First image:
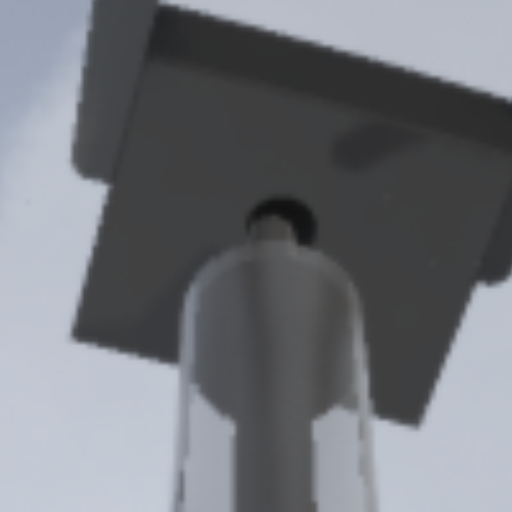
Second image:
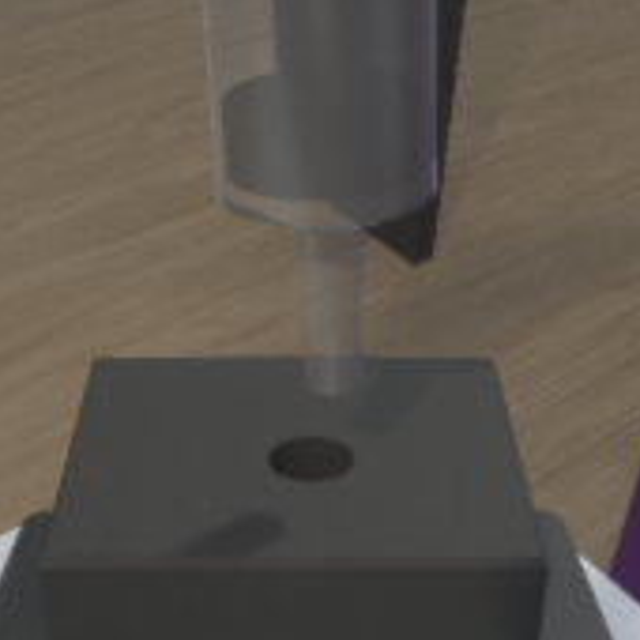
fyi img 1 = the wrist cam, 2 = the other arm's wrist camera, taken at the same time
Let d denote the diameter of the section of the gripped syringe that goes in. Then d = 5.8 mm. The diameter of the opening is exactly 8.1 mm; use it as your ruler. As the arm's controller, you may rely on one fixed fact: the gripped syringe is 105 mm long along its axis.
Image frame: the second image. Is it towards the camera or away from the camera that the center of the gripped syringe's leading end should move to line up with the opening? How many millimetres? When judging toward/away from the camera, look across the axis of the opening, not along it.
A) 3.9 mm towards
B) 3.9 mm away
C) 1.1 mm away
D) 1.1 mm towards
B
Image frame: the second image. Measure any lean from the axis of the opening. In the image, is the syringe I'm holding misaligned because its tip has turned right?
Yes
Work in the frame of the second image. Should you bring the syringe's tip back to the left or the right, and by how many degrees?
The left, 2.7°
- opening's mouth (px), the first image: [281, 228]
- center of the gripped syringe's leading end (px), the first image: [271, 235]
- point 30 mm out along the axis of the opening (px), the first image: [269, 367]
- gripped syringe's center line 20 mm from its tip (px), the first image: [272, 329]
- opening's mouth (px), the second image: [311, 458]
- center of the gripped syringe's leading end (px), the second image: [334, 382]
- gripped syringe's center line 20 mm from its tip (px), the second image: [325, 162]
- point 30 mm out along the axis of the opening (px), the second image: [313, 146]
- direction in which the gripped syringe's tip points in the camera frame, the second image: [0.05, 0.80, 0.60]
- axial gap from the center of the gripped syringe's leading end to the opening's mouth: 10.0 mm
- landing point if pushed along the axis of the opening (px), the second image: [332, 481]
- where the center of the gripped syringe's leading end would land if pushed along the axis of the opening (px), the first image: [275, 194]
